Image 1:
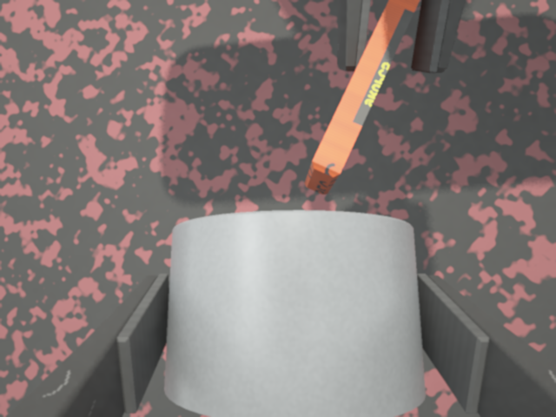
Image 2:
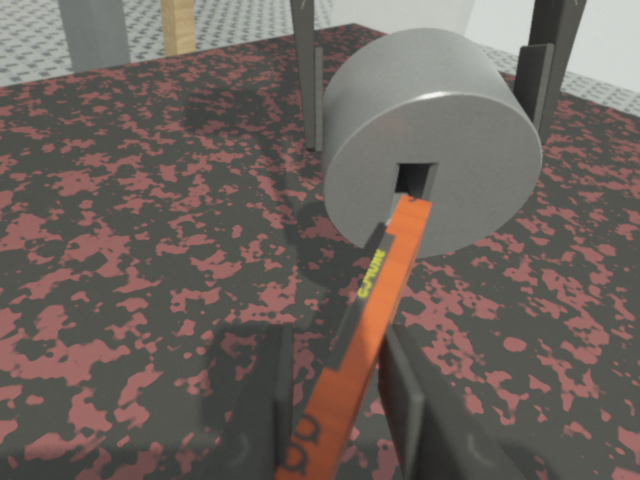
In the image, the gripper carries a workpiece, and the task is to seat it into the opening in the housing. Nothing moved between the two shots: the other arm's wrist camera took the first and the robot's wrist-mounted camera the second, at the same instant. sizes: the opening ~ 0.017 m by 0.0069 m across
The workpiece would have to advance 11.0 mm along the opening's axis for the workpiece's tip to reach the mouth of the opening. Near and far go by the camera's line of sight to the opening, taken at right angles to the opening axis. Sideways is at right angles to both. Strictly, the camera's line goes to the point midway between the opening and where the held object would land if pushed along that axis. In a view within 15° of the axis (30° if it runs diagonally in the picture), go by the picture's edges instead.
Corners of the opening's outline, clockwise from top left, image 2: x=400, y=168, x=432, y=167, x=417, y=222, x=389, y=222
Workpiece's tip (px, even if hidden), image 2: x=411, y=224
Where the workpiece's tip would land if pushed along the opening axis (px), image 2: x=402, y=190
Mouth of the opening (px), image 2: x=409, y=196

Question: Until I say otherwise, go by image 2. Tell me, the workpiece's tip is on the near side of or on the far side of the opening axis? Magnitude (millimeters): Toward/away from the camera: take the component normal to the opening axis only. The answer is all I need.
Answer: Near side, 2.7 mm

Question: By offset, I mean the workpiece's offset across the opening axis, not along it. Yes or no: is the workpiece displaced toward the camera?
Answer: Yes
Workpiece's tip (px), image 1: x=318, y=182

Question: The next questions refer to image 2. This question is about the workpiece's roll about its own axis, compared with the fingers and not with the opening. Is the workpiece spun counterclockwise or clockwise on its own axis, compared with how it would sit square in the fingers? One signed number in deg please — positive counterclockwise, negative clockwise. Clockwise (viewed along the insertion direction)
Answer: 0
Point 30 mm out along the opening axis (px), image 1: x=306, y=106
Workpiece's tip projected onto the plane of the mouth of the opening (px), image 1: x=320, y=232

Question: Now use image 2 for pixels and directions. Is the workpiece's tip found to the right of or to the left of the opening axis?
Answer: Left
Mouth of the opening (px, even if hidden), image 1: x=309, y=233
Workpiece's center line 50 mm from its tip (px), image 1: x=402, y=4
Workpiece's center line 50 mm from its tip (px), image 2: x=319, y=450

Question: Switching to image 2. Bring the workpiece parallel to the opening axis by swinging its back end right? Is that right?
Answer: Yes

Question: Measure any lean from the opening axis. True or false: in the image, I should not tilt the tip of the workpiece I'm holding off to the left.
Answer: False
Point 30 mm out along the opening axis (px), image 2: x=438, y=303
